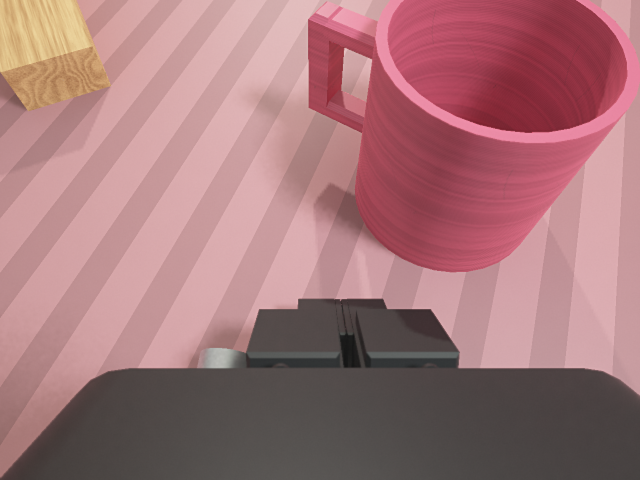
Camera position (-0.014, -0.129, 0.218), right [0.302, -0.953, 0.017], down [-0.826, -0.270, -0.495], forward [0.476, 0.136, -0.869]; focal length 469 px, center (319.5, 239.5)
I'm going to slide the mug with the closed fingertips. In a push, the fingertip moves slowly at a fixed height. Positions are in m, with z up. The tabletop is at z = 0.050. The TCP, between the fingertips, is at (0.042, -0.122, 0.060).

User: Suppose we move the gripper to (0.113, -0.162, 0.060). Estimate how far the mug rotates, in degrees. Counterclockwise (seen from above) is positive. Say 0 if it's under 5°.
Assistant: 46
